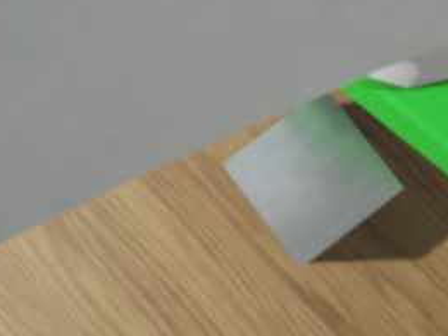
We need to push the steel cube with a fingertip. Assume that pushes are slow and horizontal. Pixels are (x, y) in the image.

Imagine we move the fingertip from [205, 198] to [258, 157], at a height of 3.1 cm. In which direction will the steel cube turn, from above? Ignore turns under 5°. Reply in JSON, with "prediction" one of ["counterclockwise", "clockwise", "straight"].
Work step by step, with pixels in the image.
In the image, it goes mostly right.
The center of mass is at [310, 180].
The push's line passes above the center of mass.
Pushing right, above the center of mass, turns it clockwise.
Answer: {"prediction": "clockwise"}
